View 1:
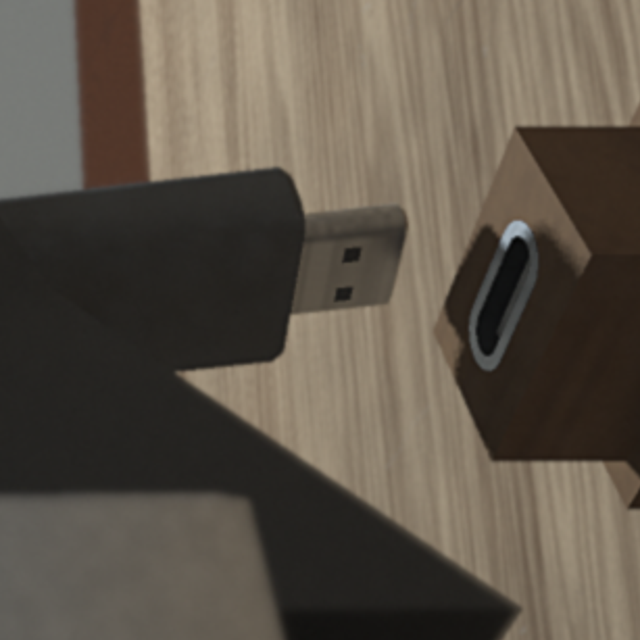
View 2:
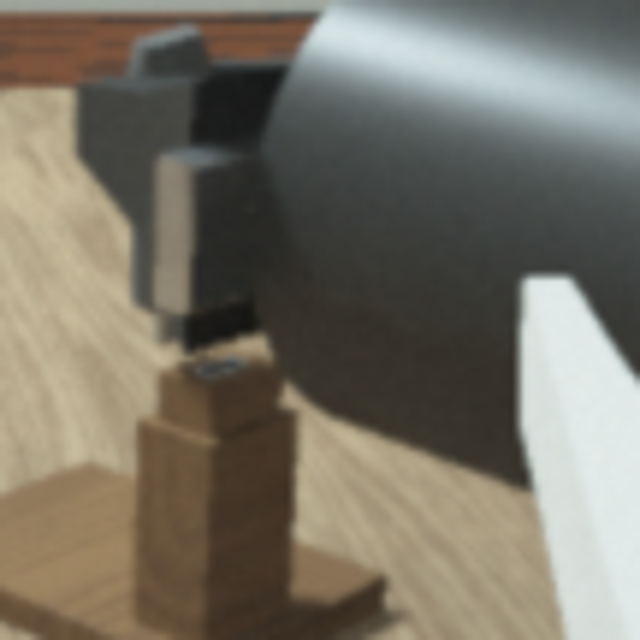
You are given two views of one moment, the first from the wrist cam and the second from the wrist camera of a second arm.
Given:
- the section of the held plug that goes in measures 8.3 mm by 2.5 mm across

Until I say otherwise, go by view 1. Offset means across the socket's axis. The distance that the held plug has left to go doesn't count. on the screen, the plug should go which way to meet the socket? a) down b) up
a

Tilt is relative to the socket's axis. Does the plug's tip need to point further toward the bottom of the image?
Yes

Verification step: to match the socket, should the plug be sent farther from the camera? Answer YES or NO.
NO

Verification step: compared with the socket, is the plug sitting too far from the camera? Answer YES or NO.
YES

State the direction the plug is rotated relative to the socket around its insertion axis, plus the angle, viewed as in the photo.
clockwise, 4°

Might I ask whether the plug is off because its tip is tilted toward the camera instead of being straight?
Yes
